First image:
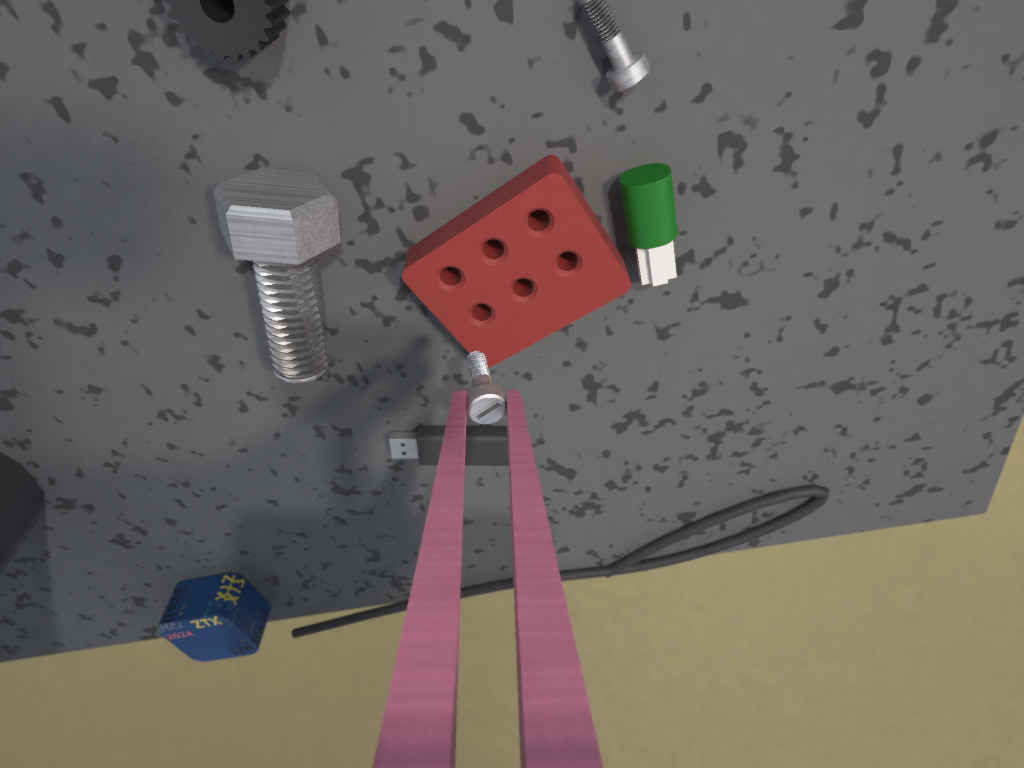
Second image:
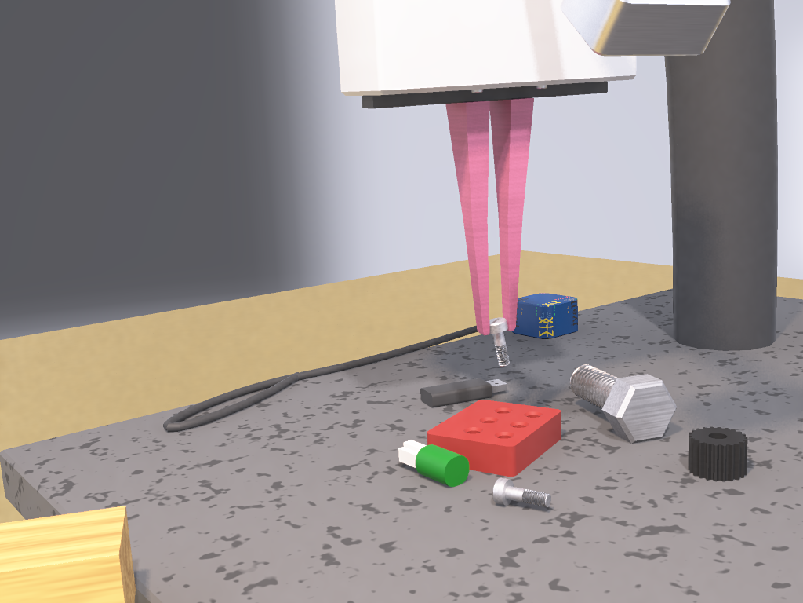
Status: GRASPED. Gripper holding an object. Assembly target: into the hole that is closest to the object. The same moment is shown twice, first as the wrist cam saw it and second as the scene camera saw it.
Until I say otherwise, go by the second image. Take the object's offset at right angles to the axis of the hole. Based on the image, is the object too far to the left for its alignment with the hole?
No

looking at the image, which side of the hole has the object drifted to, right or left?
right

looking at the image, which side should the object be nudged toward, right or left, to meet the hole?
left

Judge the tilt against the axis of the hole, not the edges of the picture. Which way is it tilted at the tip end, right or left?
right

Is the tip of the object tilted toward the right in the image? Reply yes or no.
yes

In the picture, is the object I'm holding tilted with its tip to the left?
No

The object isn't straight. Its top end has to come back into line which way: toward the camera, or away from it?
away

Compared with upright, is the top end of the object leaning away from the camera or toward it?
toward
